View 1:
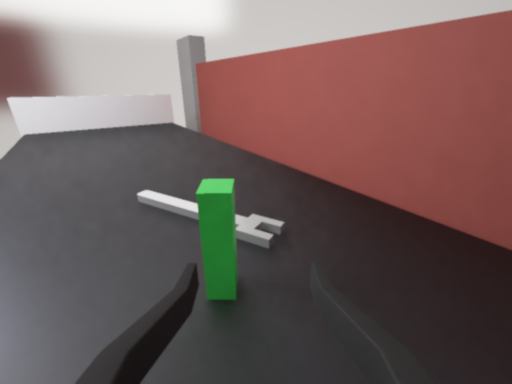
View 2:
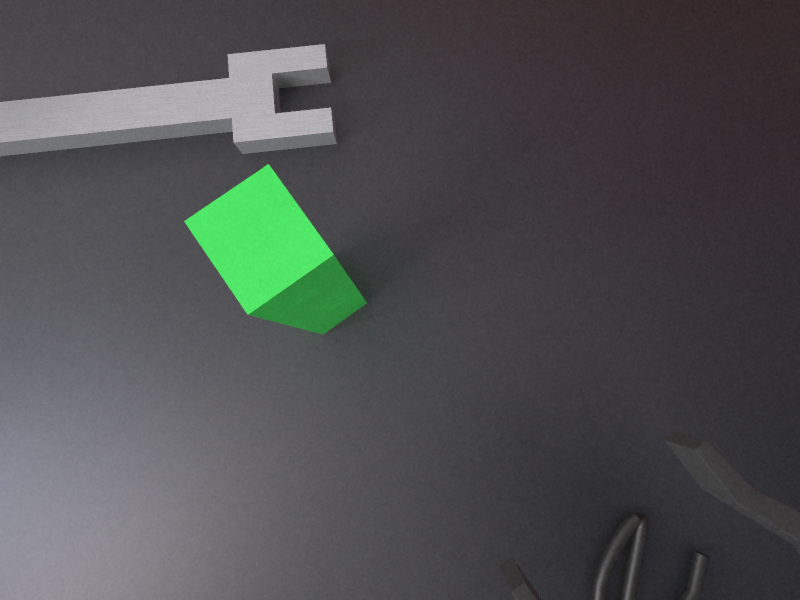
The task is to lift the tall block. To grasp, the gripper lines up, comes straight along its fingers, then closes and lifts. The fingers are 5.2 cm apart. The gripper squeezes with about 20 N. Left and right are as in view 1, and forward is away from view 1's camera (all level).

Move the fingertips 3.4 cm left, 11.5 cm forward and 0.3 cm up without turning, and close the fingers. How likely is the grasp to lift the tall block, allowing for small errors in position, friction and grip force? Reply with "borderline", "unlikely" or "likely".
borderline
